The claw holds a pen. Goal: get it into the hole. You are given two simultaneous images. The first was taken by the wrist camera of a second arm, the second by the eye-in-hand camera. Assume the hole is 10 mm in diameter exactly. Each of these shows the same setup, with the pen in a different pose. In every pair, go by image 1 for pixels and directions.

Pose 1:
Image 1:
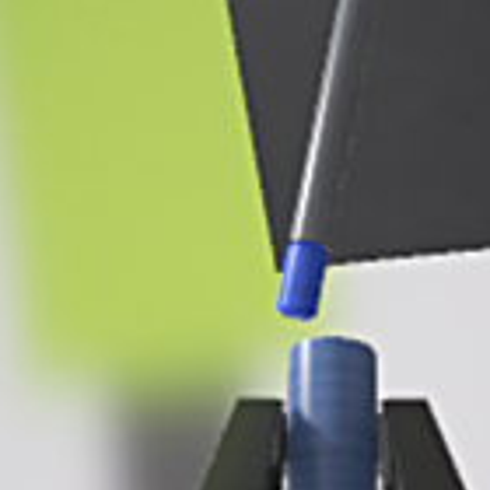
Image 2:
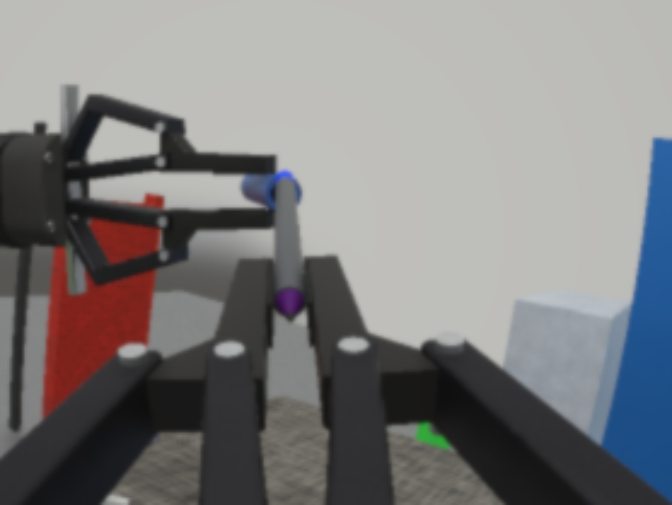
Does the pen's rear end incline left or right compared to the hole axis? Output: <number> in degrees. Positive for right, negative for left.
9.8

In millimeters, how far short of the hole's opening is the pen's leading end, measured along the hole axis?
6.4 mm

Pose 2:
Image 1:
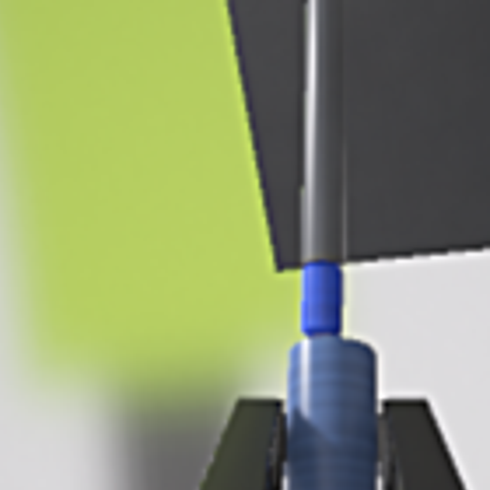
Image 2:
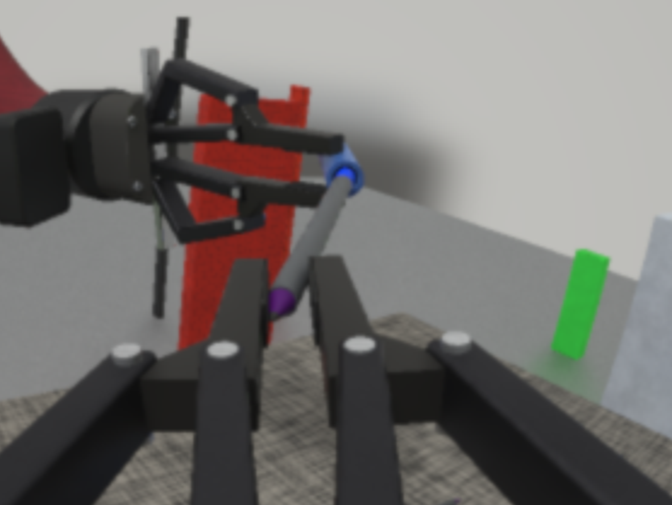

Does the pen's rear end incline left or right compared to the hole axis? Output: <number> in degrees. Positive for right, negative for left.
0.1

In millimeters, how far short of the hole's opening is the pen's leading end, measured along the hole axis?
3.1 mm

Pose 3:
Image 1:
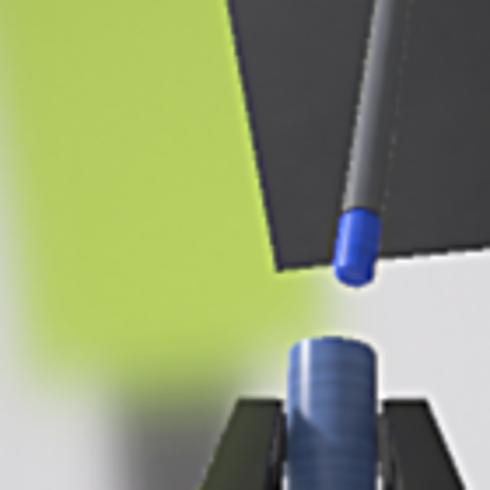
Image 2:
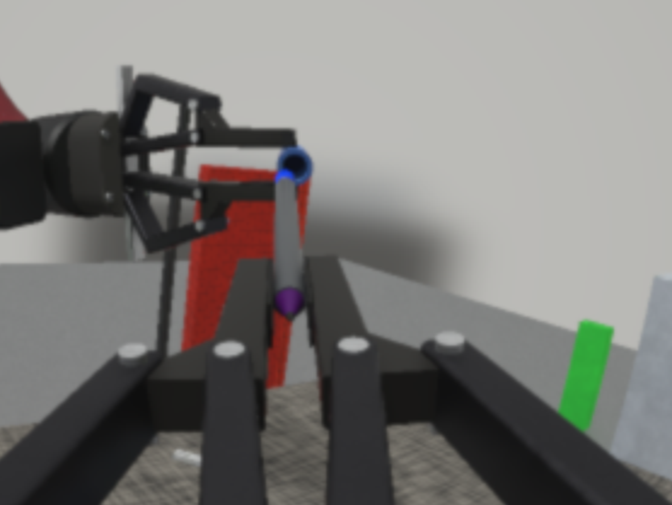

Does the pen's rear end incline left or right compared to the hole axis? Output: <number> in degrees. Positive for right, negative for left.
7.6

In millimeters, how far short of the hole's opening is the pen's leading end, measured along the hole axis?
11.7 mm

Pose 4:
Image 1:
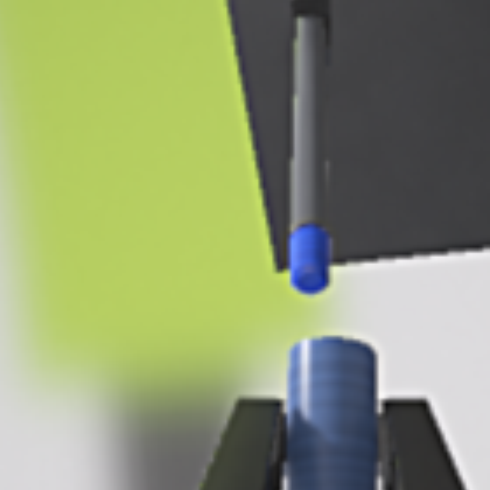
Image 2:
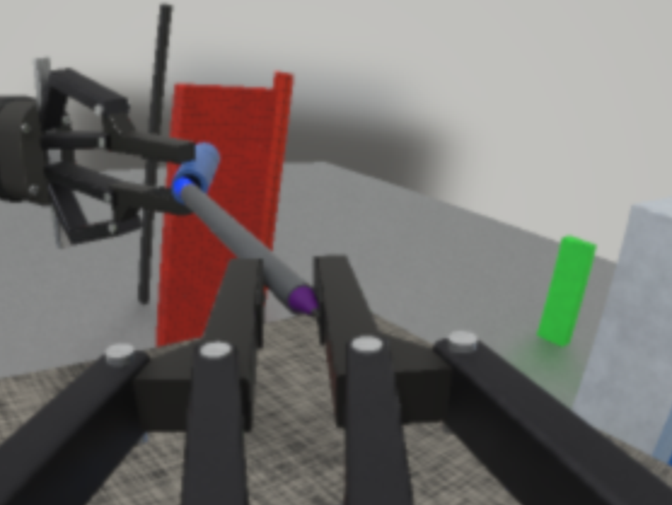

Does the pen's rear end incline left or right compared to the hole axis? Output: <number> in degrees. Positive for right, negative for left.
-0.9

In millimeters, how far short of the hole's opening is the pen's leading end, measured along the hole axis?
13.0 mm
